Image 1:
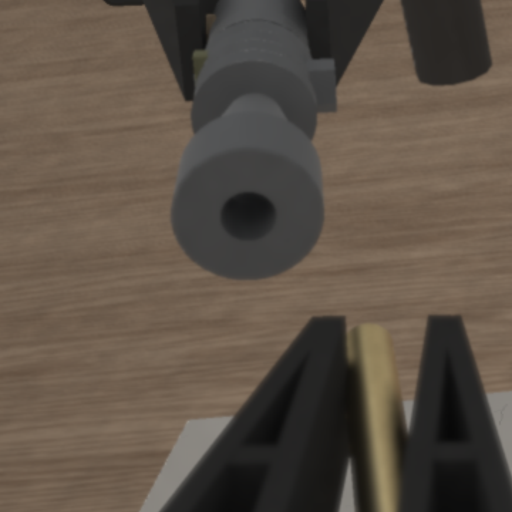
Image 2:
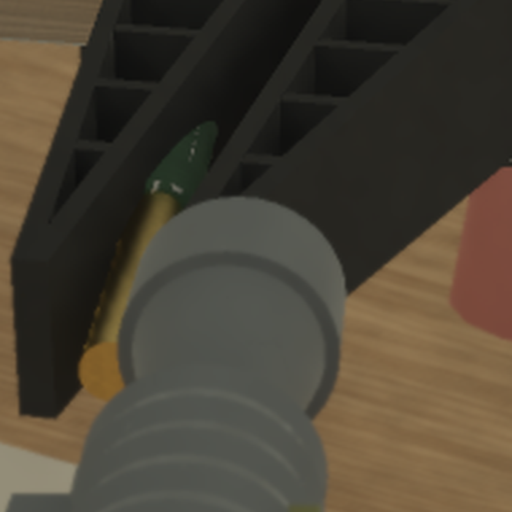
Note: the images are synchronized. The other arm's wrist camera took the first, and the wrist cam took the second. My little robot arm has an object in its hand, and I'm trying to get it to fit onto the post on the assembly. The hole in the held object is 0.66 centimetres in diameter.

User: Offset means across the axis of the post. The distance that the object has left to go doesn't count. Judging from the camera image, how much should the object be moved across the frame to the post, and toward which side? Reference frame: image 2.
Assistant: 9.5 mm toward the left
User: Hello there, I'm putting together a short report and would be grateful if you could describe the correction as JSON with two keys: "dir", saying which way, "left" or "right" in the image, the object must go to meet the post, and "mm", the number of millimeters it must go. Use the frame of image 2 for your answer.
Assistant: {"dir": "left", "mm": 9.5}
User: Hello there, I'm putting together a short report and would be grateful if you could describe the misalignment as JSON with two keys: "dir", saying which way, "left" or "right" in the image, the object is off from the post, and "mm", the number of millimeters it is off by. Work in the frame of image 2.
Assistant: {"dir": "right", "mm": 9.5}
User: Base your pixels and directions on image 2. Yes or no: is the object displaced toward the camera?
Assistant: Yes
